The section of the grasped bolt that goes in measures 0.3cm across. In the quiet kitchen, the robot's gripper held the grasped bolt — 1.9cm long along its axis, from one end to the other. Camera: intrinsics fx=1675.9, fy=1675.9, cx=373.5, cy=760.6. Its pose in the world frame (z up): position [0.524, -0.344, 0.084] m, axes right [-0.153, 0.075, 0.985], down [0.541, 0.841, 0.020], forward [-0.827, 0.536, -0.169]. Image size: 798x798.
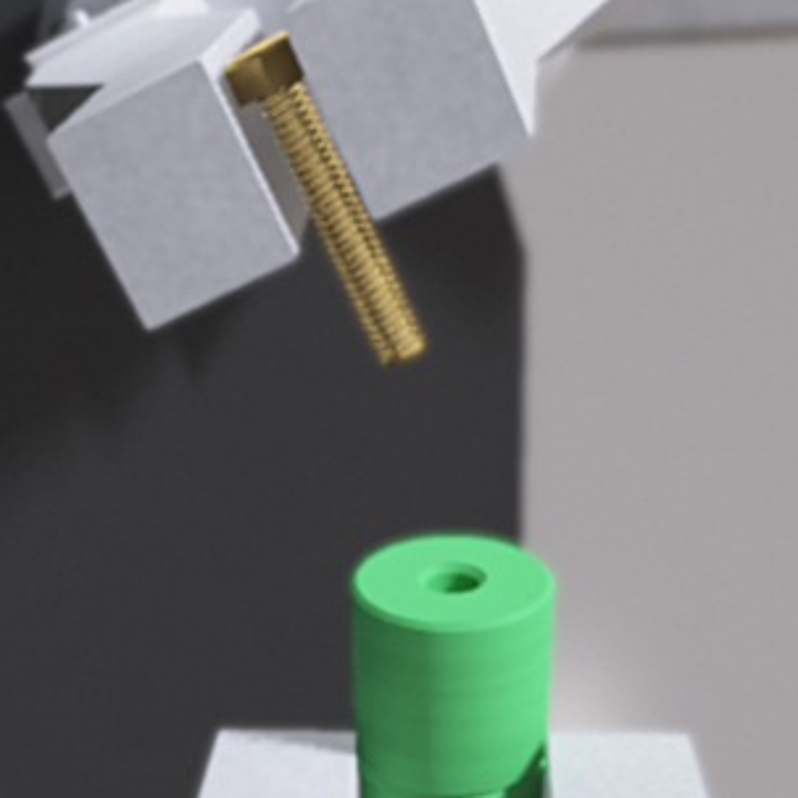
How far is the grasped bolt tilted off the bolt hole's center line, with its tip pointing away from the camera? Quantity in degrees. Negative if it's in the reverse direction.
-4

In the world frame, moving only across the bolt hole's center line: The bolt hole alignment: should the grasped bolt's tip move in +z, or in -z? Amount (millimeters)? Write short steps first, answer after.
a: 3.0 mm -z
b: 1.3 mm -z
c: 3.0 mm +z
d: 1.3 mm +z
Move right ≈ 3.0 mm, along [-0.13, 0.05, 0.99]
Move away from the camera ≈ 0.1 mm, along [-0.99, -0.01, -0.13]
z: 3.0 × 0.99 + 0.1 × -0.13 = 3.0 mm
=> c

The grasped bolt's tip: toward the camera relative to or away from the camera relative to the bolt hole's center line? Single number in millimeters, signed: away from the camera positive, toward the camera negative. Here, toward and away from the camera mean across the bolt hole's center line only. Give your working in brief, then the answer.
Tip at [403, 353], bolt hole at [452, 577]
Gap along the axis ≈ 15.3 mm
Pushed straight in, it lands at [406, 578]
Its miss has a component of 0.7 px toward the camera
Scale that way ≈ 6.88 px/mm
Offset = 0.7 / 6.88 = 0.1 mm
=> -0.1

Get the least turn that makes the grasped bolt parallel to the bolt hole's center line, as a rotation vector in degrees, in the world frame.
[-25, 0, 1]

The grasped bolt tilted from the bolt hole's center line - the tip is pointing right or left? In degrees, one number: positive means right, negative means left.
24

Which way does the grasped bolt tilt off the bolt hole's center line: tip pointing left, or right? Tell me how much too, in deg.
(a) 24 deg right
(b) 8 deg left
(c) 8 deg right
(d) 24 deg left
a

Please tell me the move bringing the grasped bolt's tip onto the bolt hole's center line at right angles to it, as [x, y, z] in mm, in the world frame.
[-0.5, 0.2, 3.0]

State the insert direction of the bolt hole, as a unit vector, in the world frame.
[0.00, 1.00, -0.05]
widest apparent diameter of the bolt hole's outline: 55 px
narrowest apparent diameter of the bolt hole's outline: 25 px
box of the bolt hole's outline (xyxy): [425, 565, 479, 590]
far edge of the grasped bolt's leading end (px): [404, 346]
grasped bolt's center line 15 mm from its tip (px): [293, 117]
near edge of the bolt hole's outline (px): [452, 590]
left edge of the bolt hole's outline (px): [424, 578]
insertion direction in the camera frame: [0.02, 0.84, 0.54]
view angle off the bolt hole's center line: 63 deg
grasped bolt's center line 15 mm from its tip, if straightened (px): [400, 93]
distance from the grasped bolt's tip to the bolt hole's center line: 3.0 mm
